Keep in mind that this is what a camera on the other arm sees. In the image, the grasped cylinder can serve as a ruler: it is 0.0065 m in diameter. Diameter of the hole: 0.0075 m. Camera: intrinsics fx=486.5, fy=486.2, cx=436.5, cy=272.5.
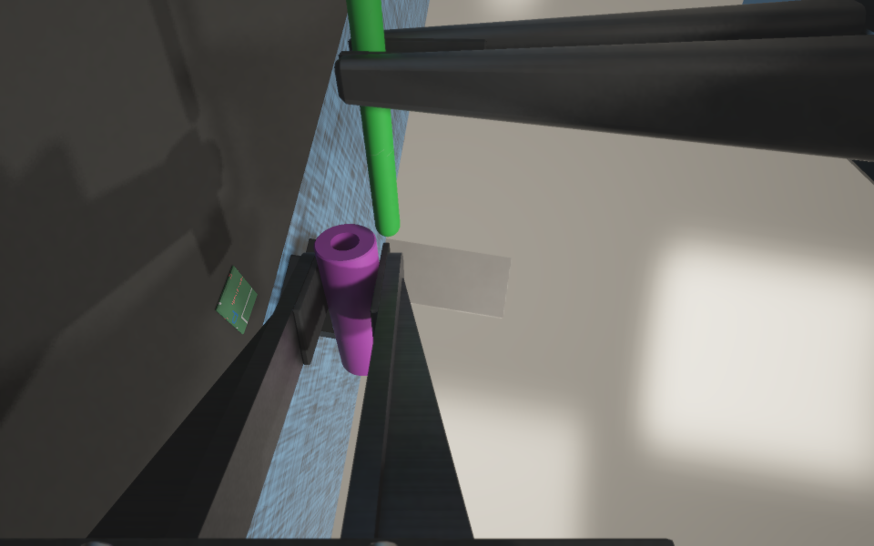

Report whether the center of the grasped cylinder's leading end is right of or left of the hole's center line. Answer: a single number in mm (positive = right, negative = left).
11.4

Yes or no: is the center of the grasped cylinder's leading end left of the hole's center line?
no

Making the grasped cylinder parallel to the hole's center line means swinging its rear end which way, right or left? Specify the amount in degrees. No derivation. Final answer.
0°

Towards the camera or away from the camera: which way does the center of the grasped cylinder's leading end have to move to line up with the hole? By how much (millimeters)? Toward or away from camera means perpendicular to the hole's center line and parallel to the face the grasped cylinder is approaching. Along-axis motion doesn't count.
towards, 0.5 mm
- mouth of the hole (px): [344, 241]
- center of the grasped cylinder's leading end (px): [388, 234]
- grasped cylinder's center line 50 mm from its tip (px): [366, 27]
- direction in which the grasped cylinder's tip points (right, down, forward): [0.02, 0.74, 0.68]
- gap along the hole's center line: 0.2 mm
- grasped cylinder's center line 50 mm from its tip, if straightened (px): [366, 27]
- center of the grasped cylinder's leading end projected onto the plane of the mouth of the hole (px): [388, 234]
